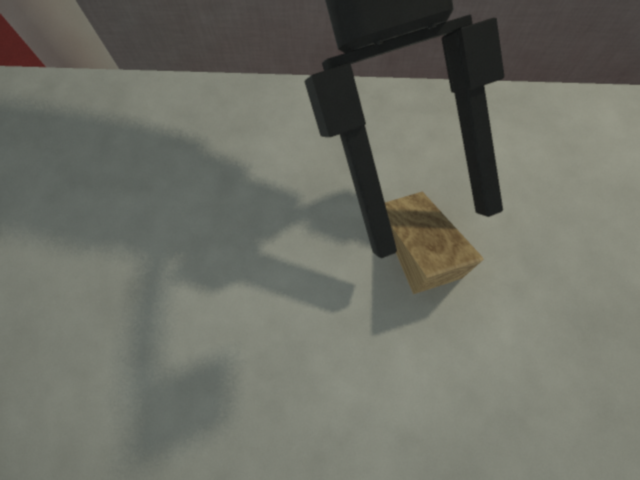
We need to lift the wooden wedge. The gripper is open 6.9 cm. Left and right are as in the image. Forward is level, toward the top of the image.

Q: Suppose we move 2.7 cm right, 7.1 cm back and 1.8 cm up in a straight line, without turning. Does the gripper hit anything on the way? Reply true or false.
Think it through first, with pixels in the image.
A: Path of the gripper's tip: (438, 232) to (505, 330)
Height above the table: 3.5 cm to 5.3 cm
Nothing is in the way.
Answer: false
